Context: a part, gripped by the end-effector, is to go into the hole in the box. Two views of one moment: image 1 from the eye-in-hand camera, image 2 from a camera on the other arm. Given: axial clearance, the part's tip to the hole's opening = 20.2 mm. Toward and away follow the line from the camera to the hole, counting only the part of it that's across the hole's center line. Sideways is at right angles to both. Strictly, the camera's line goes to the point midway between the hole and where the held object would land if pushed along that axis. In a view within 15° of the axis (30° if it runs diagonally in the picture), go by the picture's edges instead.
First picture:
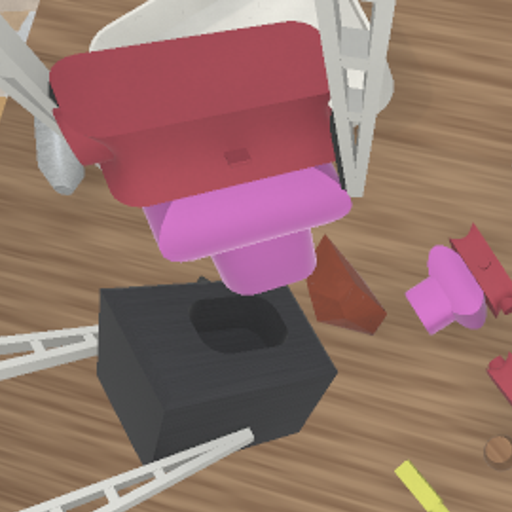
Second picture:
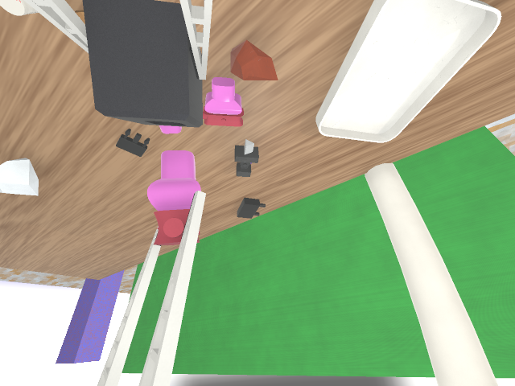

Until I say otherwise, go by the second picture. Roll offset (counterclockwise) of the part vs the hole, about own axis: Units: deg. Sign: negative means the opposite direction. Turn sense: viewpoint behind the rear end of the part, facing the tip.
-6
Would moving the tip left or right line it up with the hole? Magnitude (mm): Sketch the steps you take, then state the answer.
Tip at (179, 158), hole at (167, 123)
Gap along the axis ≈ 20.2 mm
Pushed straight in, it lands at (177, 124)
Its miss has a component of 10.9 px right
Scale that way ≈ 1.82 px/mm
Offset = 10.9 / 1.82 = 6.0 mm
Answer: Left, 6.0 mm
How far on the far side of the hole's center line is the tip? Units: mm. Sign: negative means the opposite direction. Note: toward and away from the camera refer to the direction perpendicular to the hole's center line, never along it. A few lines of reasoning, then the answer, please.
The second picture: tip at (179, 158), hole at (167, 123)
The first picture: tip at (267, 262), hole at (240, 323)
Let g be the gap along the axis, d the offset away from the second picture's camera, and s the offset to the right in the second picture
s ≈ 6.0 mm
In the second picture it looks 20.4 mm out along the axis: 1.0 g + 0.06 d = 20.4
In the first picture it looks 1.0 mm across the axis (right is positive): 0.9 d - 0.44 s = 1.0
Solving: g = 20.2 mm, d = 4.0 mm
Answer: 4.0
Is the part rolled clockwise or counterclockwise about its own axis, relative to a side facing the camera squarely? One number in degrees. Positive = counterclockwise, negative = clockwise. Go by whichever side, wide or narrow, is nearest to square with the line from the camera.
6
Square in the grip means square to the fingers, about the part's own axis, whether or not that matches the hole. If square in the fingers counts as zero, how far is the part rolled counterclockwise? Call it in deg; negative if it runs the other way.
26
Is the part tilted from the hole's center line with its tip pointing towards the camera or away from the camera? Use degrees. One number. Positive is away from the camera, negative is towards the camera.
27
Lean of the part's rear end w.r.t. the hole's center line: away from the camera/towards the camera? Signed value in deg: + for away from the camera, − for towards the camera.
-27
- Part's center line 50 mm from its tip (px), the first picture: (208, 85)
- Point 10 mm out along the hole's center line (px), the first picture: (248, 301)
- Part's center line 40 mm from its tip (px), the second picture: (180, 222)
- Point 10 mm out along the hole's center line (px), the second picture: (167, 141)
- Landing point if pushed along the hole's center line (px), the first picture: (250, 308)
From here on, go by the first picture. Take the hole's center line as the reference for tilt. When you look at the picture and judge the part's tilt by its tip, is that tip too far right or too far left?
The tip is too far right.
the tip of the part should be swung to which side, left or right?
left
